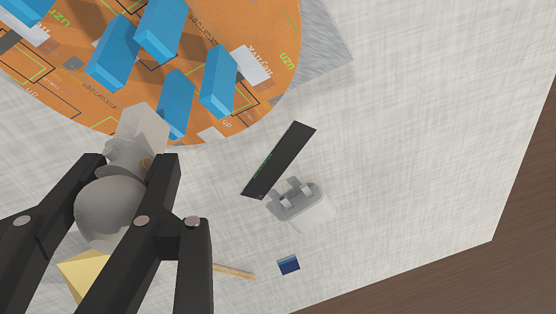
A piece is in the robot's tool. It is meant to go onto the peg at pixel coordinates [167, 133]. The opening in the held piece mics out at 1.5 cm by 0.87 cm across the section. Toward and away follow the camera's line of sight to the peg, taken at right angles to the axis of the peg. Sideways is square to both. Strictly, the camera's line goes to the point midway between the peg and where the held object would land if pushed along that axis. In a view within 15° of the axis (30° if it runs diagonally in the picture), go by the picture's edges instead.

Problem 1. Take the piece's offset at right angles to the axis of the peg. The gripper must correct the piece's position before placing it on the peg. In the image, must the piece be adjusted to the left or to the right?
To the right
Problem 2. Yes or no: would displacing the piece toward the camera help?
No
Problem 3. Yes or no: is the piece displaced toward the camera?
Yes
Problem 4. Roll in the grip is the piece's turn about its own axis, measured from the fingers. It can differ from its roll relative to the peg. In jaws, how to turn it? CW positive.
+23.0°
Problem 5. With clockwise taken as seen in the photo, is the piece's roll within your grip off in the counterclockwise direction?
Yes
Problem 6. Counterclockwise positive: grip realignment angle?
-23.0°
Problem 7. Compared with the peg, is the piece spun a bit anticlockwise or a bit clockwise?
clockwise
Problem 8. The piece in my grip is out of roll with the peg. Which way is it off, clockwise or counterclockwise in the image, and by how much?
Clockwise, by 8.8°.
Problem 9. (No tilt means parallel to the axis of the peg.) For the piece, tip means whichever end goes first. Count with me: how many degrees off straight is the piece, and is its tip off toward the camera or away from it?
2.2 degrees, toward the camera.
